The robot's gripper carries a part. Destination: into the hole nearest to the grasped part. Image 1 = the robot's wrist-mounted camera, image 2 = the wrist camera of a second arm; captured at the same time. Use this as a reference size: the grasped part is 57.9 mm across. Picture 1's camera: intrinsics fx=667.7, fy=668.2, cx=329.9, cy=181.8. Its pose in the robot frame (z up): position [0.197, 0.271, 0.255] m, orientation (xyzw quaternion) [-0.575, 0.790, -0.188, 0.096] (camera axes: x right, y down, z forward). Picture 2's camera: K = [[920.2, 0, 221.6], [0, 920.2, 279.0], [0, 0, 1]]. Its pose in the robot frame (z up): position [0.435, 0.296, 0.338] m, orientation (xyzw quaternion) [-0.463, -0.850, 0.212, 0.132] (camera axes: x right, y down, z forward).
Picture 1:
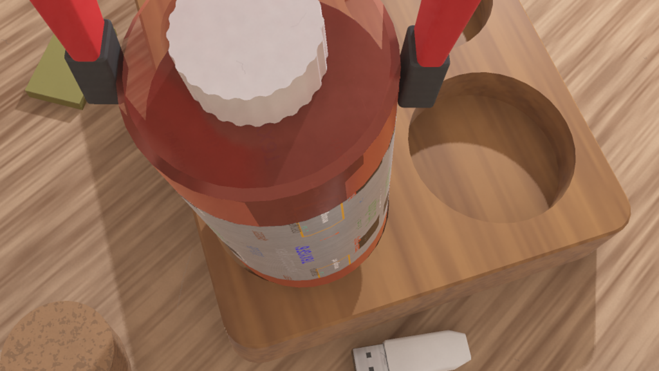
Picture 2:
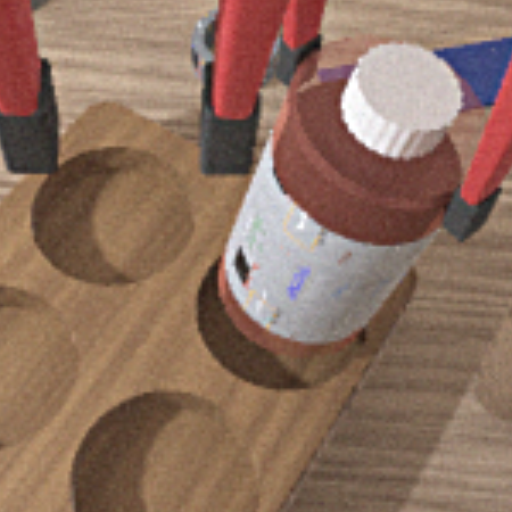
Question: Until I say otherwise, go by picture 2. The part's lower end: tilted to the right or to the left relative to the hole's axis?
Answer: left
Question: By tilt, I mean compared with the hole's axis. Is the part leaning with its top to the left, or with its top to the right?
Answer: Top to the right
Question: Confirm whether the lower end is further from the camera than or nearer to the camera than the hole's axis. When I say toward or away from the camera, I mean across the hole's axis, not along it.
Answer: further
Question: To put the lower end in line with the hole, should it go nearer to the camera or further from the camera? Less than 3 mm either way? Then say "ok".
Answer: nearer
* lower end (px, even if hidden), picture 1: [304, 205]
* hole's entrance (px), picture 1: [299, 198]
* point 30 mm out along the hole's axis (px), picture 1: [302, 162]
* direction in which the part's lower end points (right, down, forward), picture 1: [0.06, 0.31, 0.95]
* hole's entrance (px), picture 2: [282, 309]
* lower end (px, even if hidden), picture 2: [294, 287]
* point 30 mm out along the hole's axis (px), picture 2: [290, 270]
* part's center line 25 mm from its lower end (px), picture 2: [312, 255]
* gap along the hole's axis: 8.1 mm
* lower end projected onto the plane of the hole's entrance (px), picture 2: [292, 298]
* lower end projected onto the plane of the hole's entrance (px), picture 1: [303, 214]
